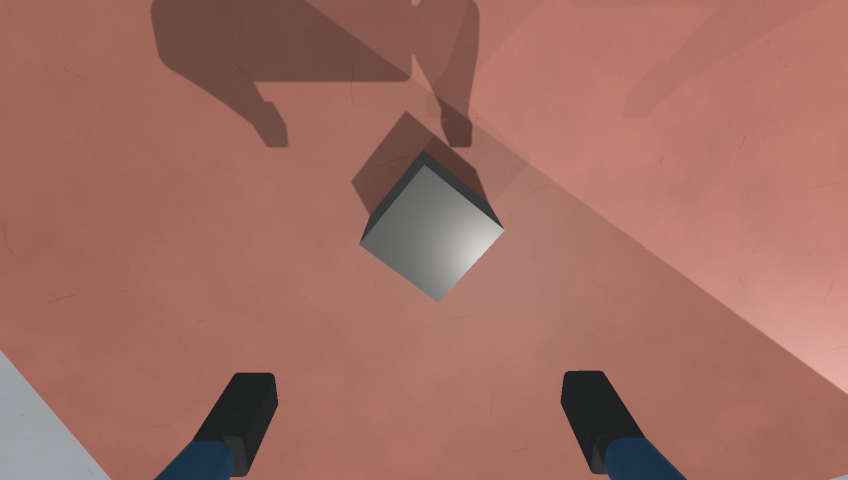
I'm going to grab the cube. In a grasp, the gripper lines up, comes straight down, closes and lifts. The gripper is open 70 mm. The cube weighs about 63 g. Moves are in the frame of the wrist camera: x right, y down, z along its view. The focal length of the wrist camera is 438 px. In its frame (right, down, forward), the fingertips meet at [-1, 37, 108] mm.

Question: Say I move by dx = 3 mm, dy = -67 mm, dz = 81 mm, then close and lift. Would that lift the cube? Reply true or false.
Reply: false
